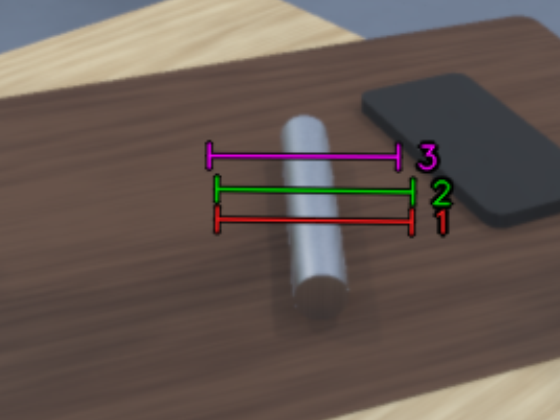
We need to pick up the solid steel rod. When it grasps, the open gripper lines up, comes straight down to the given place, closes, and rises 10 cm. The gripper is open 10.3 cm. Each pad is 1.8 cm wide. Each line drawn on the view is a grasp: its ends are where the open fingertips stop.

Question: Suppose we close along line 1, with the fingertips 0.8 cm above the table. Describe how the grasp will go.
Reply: It's held firmly, and lifts cleanly.
